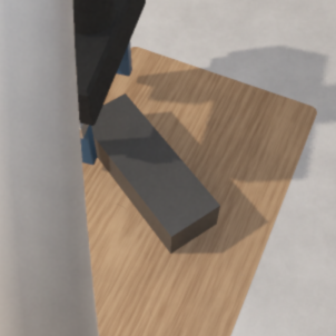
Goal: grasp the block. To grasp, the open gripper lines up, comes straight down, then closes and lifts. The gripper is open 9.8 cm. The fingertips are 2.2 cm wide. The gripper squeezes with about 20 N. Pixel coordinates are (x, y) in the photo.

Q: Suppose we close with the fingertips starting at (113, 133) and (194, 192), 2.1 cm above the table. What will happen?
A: A finger hits the block on the way in.
